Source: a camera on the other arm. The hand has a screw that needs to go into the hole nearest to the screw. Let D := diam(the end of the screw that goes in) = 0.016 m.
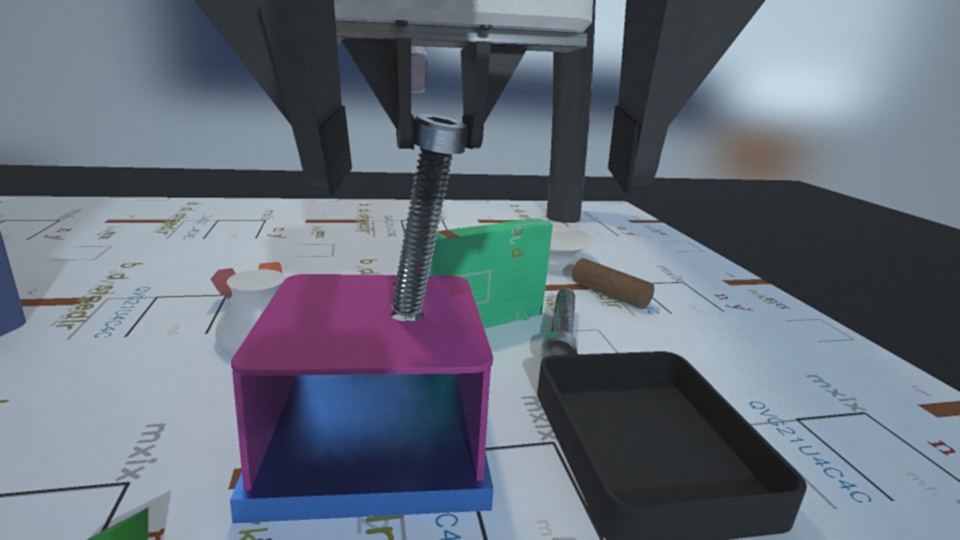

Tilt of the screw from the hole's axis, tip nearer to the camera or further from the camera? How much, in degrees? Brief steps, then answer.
If it were straight, the screw would be seen about 68° from end-on
It's seen about 60° from end-on
Its tail end leans 68 - 60 = 8° nearer to the camera, so its tip points further from the camera
So: Further, 8°

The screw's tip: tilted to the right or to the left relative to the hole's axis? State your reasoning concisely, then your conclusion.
Tip at x=406, y=309
50 mm back along its center line: x=423, y=219
If it were straight, that would be at x=407, y=213
The difference has a component of 15.8 px to the right
At about 2.11 px/mm, that's 15.8 / 2.11 = 7.5 mm
Its tail end leans asin(7.5 / 50) = 9° that way, so its tip points to the left
So: Left

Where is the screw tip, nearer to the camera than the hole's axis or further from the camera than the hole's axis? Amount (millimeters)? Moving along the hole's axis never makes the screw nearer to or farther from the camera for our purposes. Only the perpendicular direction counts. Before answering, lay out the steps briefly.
Tip at x=406, y=309, hole at x=407, y=314
Gap along the axis ≈ 2.0 mm
Pushed straight in, it lands at x=406, y=312
Its miss has a component of 1.7 px further from the camera
Scale that way ≈ 0.76 px/mm
Offset = 1.7 / 0.76 = 2.2 mm
So: Further, 2.2 mm

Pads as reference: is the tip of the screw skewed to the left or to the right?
Left

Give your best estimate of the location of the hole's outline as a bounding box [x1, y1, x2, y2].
[390, 308, 423, 321]

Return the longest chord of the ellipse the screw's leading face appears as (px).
28 px

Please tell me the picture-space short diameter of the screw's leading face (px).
14 px
